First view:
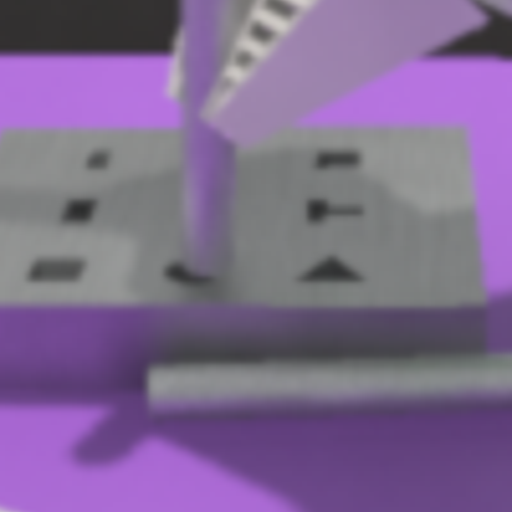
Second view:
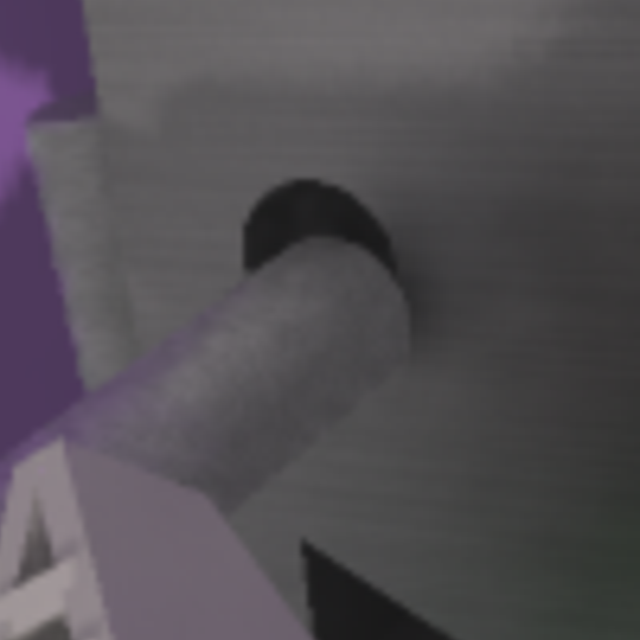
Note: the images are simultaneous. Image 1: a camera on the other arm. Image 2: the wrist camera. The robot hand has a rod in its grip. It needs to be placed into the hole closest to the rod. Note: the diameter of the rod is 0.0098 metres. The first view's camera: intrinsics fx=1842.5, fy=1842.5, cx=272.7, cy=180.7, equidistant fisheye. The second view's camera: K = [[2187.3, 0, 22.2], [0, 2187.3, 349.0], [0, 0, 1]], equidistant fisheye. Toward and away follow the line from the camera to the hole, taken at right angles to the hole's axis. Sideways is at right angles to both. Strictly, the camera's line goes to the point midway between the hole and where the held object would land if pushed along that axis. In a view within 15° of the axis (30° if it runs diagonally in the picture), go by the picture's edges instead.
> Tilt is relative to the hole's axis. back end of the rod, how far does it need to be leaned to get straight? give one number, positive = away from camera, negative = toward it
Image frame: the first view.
+5°

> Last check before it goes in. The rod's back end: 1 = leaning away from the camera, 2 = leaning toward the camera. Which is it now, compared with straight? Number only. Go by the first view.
2

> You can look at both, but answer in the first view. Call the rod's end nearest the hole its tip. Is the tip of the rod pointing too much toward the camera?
No

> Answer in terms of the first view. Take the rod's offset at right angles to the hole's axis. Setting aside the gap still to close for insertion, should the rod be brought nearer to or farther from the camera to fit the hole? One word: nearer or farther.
nearer

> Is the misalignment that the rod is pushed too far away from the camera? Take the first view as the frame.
Yes

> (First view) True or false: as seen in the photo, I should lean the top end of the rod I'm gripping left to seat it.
True

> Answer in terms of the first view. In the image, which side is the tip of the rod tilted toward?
Left

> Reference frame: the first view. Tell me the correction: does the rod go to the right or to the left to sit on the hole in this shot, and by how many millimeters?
To the left, 2.9 millimeters

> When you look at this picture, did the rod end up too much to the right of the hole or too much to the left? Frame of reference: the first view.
right
